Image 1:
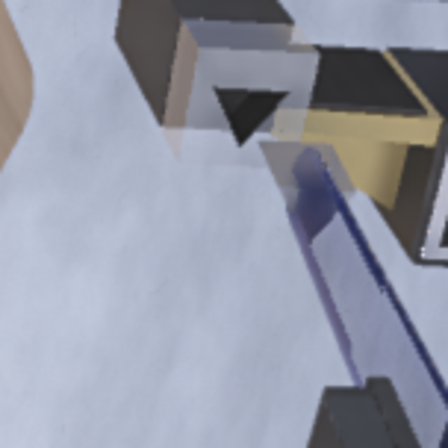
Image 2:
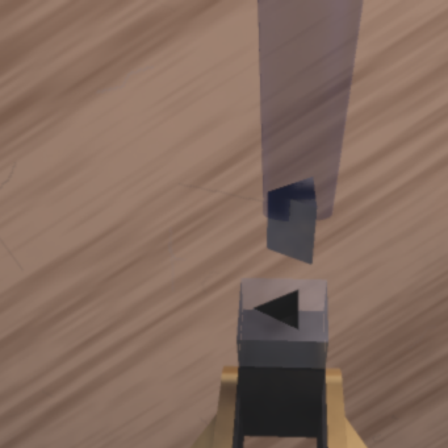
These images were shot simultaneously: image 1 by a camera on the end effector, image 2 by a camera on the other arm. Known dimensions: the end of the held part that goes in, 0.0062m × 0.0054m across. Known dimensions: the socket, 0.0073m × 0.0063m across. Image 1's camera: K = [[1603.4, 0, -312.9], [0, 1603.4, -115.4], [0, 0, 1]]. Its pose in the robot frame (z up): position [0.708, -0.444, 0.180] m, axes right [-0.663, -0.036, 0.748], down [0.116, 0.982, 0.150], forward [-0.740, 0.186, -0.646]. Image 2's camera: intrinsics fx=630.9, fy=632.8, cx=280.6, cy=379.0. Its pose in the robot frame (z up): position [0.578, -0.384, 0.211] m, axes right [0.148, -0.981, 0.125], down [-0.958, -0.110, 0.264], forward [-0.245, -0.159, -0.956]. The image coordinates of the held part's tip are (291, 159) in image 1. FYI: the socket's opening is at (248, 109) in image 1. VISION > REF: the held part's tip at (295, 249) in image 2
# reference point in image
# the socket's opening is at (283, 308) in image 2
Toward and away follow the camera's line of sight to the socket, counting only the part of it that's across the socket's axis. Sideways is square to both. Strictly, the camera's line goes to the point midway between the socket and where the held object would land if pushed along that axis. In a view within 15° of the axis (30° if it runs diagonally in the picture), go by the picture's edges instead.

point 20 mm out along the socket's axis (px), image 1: (324, 230)
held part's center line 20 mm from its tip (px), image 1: (353, 292)
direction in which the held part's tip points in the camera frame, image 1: [0.12, -0.34, 0.93]
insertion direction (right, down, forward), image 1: [0.02, -0.36, 0.93]
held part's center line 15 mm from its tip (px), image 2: (302, 133)
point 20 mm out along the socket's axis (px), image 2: (286, 190)
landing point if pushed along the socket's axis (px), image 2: (293, 308)
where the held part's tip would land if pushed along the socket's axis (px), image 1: (250, 96)
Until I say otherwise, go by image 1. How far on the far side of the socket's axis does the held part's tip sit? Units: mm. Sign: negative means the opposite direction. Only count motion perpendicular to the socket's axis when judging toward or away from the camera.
-1.1
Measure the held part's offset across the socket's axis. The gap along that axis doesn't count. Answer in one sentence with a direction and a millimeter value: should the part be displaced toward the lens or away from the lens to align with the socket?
It should be displaced 1.1 mm away from the lens.
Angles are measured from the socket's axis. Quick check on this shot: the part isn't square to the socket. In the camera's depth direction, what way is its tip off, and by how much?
Away from the camera, 4.4°
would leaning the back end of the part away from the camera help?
yes
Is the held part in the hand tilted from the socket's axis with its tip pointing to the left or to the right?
right
